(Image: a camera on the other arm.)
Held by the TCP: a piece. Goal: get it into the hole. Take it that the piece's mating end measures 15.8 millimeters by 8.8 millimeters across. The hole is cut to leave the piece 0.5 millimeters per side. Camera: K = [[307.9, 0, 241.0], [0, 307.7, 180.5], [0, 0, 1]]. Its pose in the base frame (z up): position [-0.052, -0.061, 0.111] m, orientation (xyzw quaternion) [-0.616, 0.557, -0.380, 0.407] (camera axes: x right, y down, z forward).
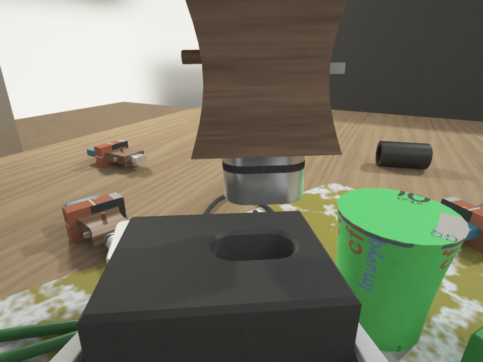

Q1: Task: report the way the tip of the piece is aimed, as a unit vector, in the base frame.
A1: [-0.04, -0.04, -1.00]
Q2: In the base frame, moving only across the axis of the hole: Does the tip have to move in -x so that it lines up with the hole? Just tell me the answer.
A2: yes
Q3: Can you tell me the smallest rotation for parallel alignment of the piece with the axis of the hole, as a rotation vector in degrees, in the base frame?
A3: [2, 0, 0]
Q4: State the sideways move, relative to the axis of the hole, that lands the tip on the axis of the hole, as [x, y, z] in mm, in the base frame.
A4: [-4.5, 1.6, 0.2]
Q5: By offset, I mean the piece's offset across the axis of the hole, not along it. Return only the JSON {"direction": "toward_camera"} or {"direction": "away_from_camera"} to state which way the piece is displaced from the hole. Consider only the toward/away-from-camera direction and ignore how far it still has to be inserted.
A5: {"direction": "away_from_camera"}
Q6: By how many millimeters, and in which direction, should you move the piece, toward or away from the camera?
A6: 4 mm toward the camera
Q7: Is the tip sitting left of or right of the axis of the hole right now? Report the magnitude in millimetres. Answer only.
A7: right, 2 mm
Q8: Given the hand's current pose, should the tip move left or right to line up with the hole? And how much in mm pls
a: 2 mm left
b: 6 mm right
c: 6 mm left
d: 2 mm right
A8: a
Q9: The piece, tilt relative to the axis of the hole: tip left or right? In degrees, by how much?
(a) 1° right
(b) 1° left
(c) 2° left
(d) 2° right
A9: d
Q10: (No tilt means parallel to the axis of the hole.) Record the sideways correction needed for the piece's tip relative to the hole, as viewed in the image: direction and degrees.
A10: Left, 2°
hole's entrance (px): (253, 243)
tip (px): (263, 196)
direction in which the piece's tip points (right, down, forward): [0.02, 0.94, 0.34]
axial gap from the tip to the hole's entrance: 8 mm
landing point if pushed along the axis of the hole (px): (262, 232)
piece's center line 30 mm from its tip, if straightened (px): (269, 30)
